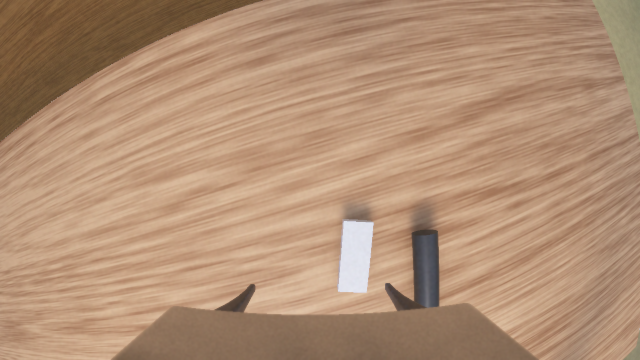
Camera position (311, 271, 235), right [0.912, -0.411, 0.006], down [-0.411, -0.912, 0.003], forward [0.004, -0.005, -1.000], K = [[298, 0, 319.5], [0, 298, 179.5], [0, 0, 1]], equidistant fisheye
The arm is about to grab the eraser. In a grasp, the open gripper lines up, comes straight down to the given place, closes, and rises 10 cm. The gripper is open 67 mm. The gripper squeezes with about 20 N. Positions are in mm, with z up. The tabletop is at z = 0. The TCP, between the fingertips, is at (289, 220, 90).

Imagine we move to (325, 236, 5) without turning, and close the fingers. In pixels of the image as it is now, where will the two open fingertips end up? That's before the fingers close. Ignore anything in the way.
(310, 214) and (395, 212)

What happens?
The fingers miss it, and close on air.

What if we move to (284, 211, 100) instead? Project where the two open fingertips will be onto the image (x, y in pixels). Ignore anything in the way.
(251, 312) and (386, 311)

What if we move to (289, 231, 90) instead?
(245, 268) and (377, 268)

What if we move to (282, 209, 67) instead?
(262, 293) and (374, 293)
